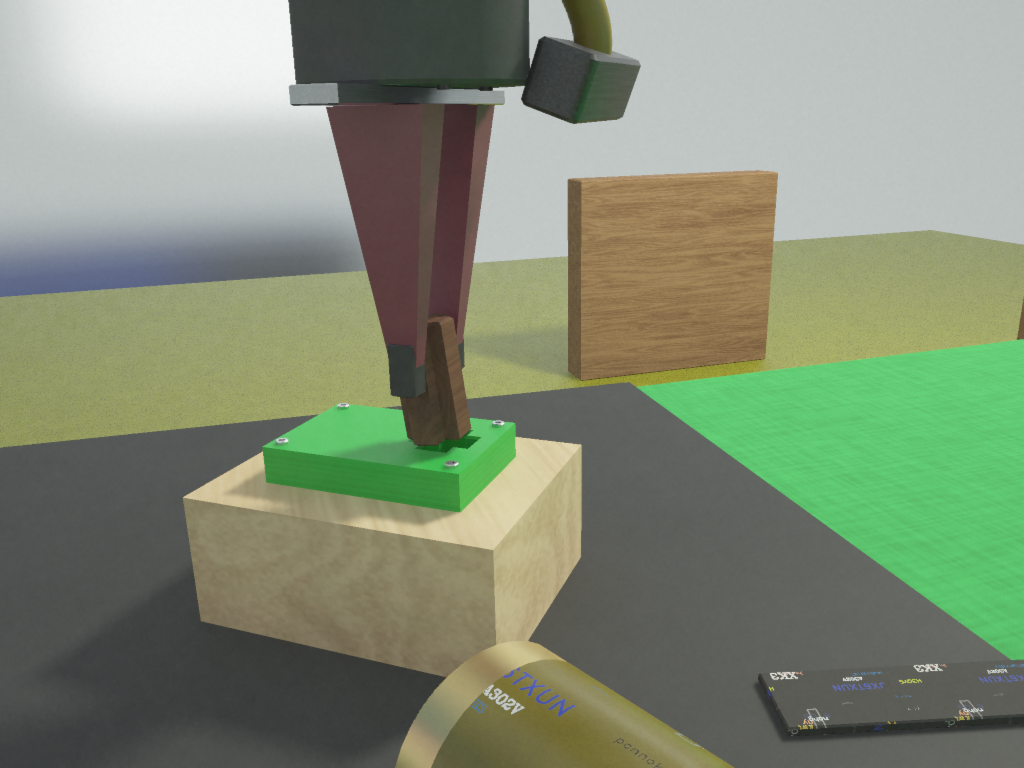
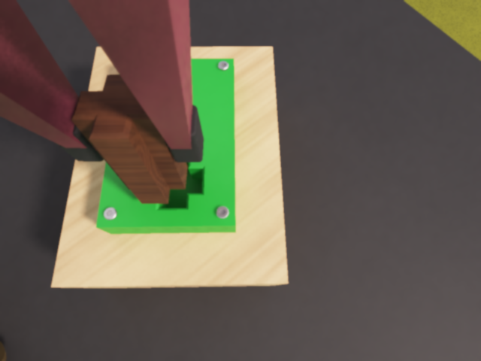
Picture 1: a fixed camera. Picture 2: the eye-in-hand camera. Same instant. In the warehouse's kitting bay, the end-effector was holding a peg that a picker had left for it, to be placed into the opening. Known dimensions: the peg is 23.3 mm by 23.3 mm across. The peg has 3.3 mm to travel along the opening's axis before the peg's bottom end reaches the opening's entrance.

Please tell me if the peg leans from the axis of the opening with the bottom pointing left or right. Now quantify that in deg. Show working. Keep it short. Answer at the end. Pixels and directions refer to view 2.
Bottom at (159, 179)
30 mm back along its center line: (135, 137)
If it were straight, that would be at (137, 147)
The difference has a component of 2.8 px left
At about 3.05 px/mm, that's 2.8 / 3.05 = 0.9 mm
Its rear end leans asin(0.9 / 30) = 2° that way, so its bottom points right
Final answer: 2° right
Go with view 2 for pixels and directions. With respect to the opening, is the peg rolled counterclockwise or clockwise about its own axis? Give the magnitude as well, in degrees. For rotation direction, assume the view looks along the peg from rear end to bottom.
1° clockwise
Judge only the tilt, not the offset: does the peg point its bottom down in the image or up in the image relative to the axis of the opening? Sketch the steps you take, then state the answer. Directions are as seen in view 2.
Bottom at (159, 179)
30 mm back along its center line: (135, 137)
If it were straight, that would be at (137, 147)
The difference has a component of 9.6 px up in the image
At about 2.75 px/mm, that's 9.6 / 2.75 = 3.5 mm
Its rear end leans asin(3.5 / 30) = 7° that way, so its bottom points down in the image
Final answer: Down
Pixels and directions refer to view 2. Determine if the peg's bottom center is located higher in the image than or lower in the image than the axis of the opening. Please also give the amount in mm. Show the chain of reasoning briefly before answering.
Bottom at (159, 179), opening at (173, 180)
Gap along the axis ≈ 3.3 mm
Pushed straight in, it lands at (161, 181)
Its miss has a component of 1.4 px down in the image
Scale that way ≈ 2.19 px/mm
Offset = 1.4 / 2.19 = 0.6 mm
Final answer: 0.6 mm lower
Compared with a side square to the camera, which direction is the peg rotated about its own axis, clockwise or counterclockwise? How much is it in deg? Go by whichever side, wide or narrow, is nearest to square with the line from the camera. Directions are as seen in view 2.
33° clockwise
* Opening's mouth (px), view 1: (444, 439)
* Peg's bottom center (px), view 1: (439, 436)
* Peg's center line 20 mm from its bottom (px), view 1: (431, 388)
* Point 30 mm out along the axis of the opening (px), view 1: (441, 367)
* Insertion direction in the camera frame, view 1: [0.02, 0.95, 0.30]
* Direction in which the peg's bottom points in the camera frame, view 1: [0.14, 0.95, 0.28]
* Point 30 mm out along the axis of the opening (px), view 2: (156, 149)
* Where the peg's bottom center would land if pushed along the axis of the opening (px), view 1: (440, 444)
